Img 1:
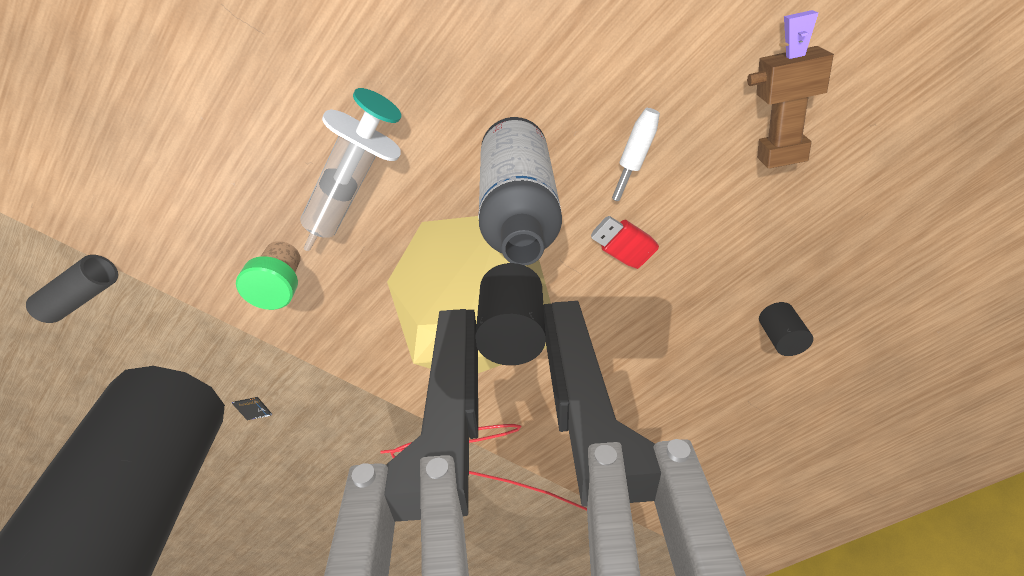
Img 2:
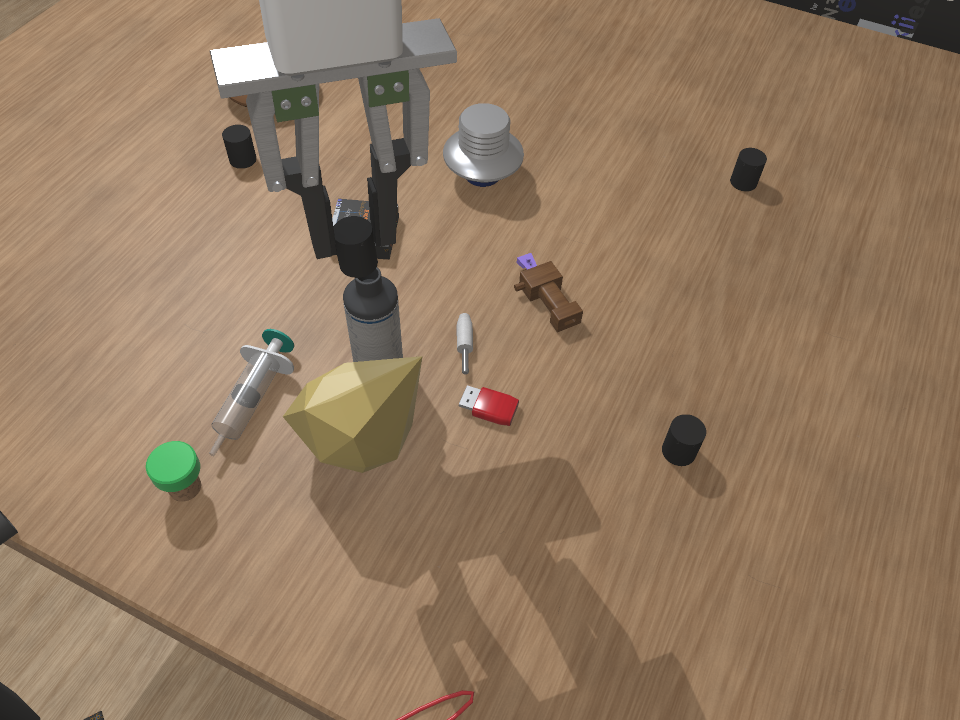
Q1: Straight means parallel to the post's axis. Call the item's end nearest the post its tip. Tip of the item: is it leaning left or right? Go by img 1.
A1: Right.

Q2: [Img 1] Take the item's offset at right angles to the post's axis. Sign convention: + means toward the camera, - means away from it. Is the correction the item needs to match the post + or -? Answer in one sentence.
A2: The correction is +.

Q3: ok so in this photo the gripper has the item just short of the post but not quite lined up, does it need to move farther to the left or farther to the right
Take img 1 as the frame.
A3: farther to the right
